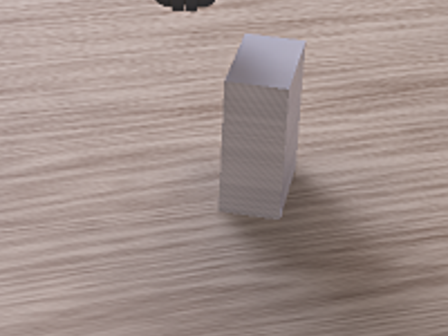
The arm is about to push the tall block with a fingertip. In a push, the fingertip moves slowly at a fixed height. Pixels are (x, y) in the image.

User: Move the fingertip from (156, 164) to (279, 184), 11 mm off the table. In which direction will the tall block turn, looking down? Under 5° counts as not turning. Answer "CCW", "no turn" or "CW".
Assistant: CCW
